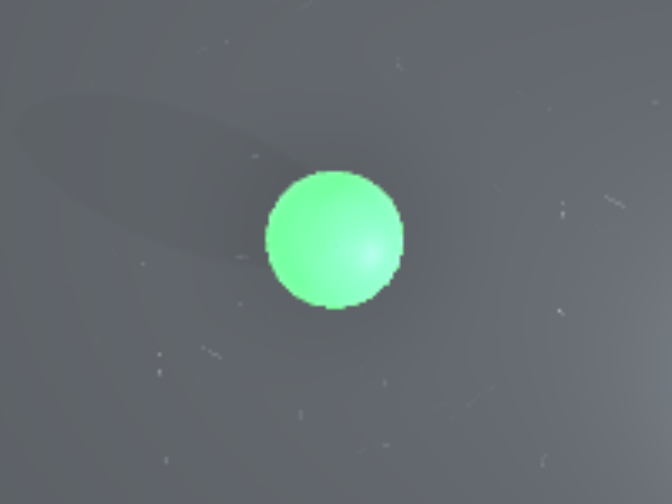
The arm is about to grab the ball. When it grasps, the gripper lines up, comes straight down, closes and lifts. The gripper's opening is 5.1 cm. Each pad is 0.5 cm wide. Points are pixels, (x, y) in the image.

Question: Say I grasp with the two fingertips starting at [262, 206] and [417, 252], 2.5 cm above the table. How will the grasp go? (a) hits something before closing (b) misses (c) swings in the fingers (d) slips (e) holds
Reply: e
